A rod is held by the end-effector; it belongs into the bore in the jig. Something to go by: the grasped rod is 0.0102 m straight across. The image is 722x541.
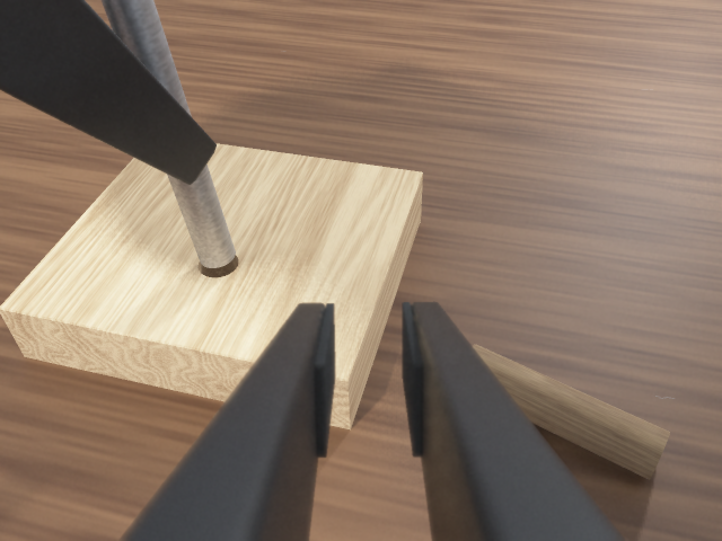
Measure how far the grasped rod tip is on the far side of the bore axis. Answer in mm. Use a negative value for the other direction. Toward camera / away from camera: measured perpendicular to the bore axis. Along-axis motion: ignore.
0
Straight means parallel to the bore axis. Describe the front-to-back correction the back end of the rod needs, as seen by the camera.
Leaning toward the camera
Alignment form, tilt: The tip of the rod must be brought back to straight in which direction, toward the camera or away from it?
The tip must be brought back 2° away from the camera.
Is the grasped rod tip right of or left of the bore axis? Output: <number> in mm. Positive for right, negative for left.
0
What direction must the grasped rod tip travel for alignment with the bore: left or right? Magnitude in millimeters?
0 mm
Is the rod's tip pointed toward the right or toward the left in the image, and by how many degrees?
Toward the right, 5°
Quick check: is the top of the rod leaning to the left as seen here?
Yes.
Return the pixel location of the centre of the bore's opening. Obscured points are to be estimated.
(218, 263)
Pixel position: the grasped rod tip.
(217, 255)
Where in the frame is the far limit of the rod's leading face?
(215, 244)
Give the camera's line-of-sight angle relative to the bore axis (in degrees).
49 degrees
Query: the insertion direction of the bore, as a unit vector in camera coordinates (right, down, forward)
[0.02, 0.73, 0.69]
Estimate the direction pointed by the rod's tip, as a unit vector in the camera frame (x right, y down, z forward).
[0.12, 0.73, 0.68]
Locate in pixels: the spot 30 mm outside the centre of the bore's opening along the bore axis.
(198, 176)
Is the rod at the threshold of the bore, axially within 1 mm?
No
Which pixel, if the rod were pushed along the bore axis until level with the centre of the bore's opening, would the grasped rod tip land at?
(219, 264)
